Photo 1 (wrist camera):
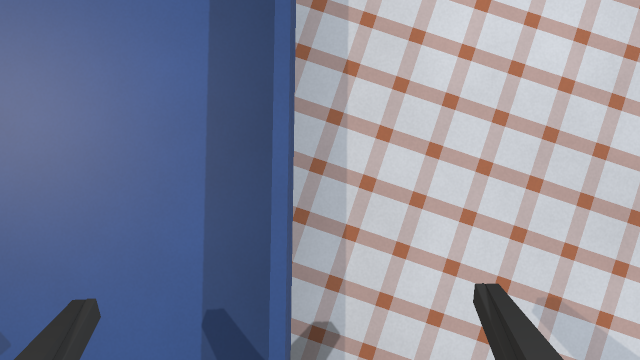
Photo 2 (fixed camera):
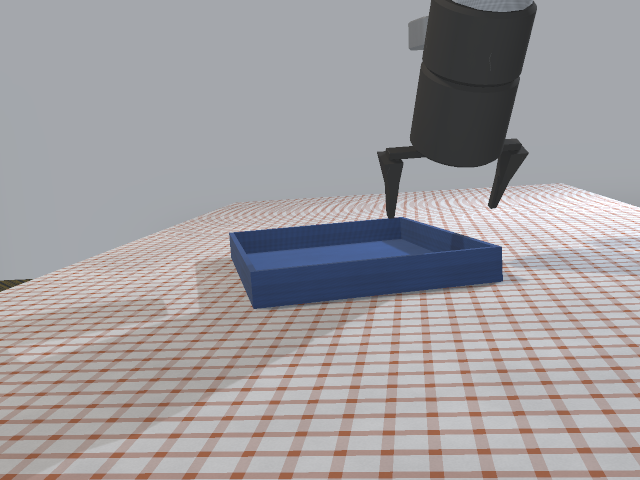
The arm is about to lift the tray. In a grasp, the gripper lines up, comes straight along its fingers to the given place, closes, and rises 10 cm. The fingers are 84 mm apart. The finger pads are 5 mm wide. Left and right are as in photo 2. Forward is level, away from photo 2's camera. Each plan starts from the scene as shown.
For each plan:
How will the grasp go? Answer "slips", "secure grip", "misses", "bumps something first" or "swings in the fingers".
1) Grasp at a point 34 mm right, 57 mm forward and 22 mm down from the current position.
bumps something first
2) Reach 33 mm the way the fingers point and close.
secure grip
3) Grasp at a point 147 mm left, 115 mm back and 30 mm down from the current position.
secure grip
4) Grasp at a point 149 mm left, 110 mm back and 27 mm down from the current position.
secure grip
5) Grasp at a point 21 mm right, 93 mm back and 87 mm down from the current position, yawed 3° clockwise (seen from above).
bumps something first
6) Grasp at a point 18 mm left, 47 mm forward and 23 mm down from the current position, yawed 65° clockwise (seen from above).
swings in the fingers
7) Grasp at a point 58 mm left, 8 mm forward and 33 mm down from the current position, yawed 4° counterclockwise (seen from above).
bumps something first
